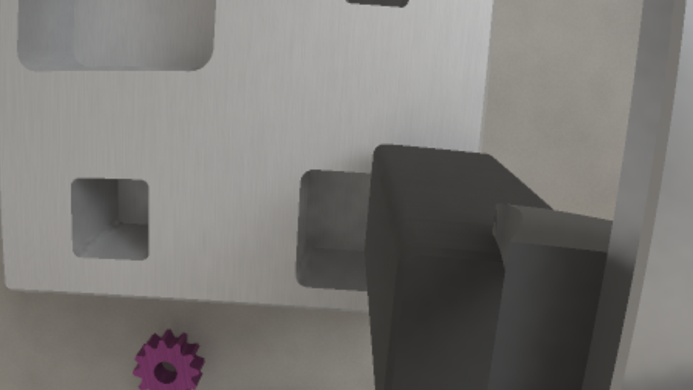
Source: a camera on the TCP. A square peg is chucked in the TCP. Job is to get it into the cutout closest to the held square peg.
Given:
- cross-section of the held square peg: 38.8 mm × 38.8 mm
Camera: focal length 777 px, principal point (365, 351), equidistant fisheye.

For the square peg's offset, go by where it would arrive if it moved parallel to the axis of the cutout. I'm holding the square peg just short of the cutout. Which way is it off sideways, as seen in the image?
Right.
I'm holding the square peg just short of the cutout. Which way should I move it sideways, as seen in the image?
Left.
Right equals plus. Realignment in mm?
-22.5 mm
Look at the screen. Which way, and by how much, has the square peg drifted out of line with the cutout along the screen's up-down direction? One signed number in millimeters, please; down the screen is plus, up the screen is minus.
-10.8 mm
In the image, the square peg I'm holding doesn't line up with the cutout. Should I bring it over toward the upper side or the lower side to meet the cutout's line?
lower
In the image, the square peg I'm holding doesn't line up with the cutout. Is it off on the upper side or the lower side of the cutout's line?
upper
